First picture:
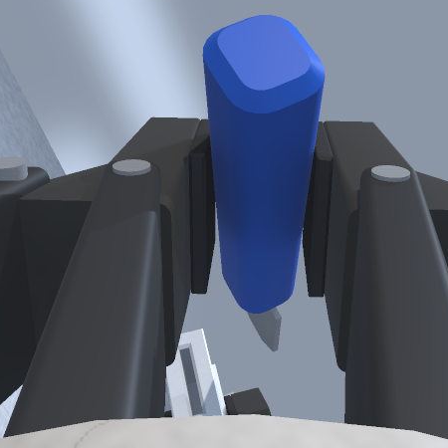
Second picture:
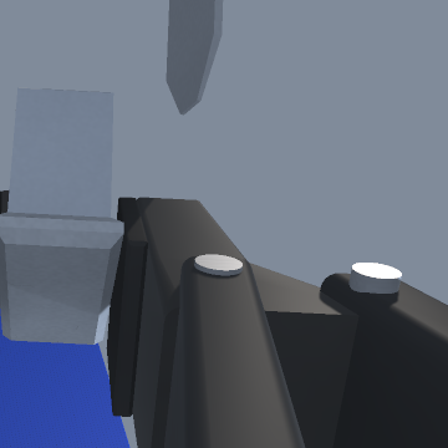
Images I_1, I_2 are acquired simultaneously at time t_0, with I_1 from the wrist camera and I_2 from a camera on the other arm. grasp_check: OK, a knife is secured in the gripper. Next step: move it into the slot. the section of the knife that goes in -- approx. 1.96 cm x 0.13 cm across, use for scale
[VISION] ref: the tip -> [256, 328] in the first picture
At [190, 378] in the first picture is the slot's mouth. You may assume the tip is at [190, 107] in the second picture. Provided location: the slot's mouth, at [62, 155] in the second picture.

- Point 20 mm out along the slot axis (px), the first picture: [178, 334]
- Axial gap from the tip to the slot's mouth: 11.7 mm
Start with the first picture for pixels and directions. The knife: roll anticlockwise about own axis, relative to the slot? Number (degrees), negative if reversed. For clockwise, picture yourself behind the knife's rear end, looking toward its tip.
+13
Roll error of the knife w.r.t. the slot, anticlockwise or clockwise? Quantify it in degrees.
Anticlockwise, 13 deg
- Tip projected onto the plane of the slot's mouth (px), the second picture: [192, 170]
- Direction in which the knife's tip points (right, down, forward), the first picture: [0.01, 0.49, 0.87]
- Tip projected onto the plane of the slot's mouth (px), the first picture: [259, 353]
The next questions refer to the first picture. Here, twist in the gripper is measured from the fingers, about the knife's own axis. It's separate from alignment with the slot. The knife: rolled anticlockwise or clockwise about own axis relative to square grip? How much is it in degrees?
Anticlockwise, 29 deg
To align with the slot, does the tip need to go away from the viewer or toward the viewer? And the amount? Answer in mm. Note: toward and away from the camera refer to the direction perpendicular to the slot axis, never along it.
Toward, 3.3 mm
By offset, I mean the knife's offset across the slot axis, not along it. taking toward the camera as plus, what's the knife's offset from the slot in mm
-3.3 mm
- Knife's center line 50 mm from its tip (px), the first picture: [258, 243]
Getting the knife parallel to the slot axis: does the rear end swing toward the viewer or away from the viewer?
Away
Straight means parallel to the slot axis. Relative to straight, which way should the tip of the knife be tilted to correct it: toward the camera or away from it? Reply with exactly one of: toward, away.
toward
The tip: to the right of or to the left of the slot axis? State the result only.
Right
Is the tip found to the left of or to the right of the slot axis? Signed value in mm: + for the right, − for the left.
+19.7
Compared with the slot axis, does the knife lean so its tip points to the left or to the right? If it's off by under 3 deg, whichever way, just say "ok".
ok
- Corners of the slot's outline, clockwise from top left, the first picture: [178, 348], [188, 345], [202, 411], [192, 414]
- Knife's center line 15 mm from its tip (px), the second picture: [193, 17]
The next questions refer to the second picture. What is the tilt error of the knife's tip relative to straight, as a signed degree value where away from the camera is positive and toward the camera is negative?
+18°
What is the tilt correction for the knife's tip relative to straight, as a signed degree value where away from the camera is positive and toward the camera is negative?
-18°
